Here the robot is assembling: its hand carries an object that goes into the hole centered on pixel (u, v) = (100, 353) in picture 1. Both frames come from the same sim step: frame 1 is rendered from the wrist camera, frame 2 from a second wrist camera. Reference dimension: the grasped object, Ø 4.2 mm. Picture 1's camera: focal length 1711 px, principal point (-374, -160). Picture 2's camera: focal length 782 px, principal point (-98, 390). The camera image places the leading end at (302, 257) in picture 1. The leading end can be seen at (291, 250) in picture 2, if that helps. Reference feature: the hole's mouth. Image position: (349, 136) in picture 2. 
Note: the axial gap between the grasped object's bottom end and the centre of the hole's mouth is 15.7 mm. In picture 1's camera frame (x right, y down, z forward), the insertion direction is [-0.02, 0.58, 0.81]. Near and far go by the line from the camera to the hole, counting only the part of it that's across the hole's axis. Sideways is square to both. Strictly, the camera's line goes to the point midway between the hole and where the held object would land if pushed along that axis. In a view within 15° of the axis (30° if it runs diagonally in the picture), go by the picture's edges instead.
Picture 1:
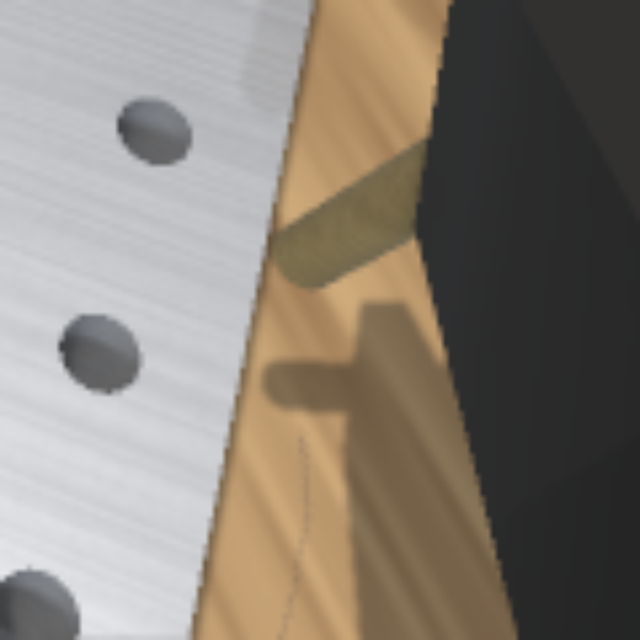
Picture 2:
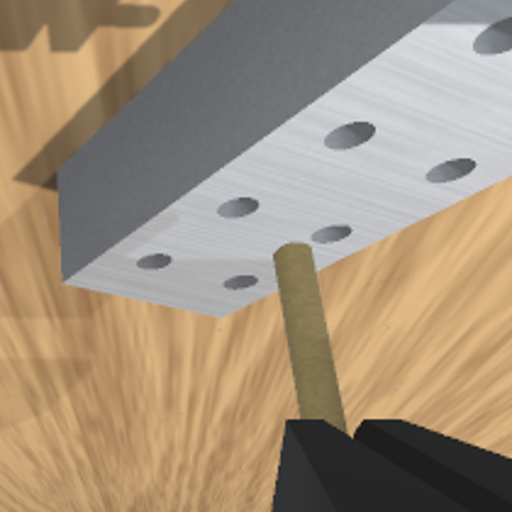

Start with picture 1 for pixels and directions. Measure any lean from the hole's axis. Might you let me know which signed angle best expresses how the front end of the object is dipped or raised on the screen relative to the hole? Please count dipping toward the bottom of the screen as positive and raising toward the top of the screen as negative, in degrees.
-8.0°
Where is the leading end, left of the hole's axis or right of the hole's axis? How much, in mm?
right, 8.9 mm
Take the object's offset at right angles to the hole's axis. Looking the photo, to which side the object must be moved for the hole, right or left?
Left
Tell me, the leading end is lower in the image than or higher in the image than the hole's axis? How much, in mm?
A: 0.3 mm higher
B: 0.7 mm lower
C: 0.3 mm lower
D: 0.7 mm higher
D
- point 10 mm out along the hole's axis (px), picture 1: (138, 300)
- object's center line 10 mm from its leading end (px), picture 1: (375, 215)
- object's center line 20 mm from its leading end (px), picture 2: (319, 401)
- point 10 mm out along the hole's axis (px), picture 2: (362, 206)
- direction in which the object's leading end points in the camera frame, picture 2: [0.07, -0.90, 0.44]
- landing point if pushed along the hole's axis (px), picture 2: (275, 138)
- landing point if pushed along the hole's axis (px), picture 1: (225, 344)
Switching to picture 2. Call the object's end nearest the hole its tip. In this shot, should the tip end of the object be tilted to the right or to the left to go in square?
It should be tilted to the right.
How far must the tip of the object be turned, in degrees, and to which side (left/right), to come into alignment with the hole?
1.8 degrees, right
